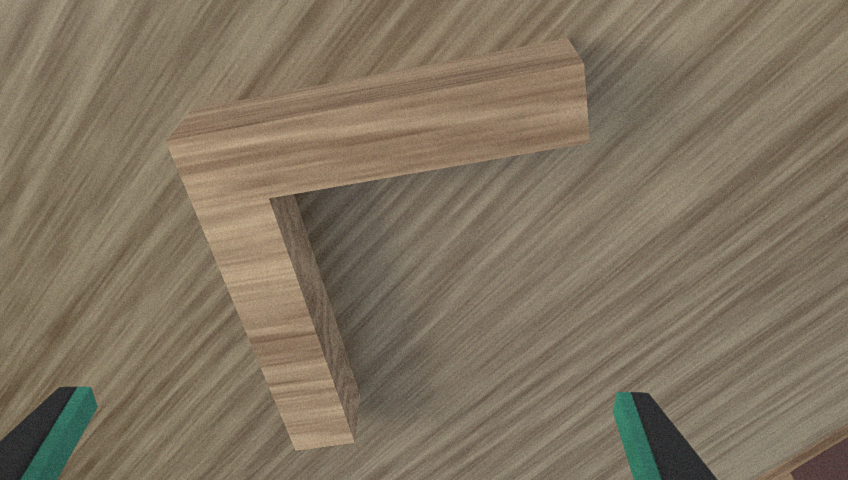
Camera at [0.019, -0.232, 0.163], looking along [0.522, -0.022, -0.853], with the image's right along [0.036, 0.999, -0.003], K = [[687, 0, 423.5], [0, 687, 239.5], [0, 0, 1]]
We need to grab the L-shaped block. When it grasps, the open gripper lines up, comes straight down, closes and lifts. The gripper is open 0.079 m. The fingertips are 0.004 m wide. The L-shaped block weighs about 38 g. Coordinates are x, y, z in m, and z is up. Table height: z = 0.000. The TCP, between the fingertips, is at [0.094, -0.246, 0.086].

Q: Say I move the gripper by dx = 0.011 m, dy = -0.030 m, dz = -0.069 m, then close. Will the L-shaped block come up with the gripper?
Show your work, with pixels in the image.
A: Open fingertips: [102, 229] and [421, 232]
Their height above the table: 0.016 m
Way in: clear.
The fingers overlap it by 0.003 m from their tips.
Width at the pads: 0.019 m
Once gripped, the pads press on it about 10° from head-on.
Weight: about 38 g
Center of mass: [333, 224], 0.021 m horizontally from the middle of where it's gripped
The pads can hold that.
Answer: Yes
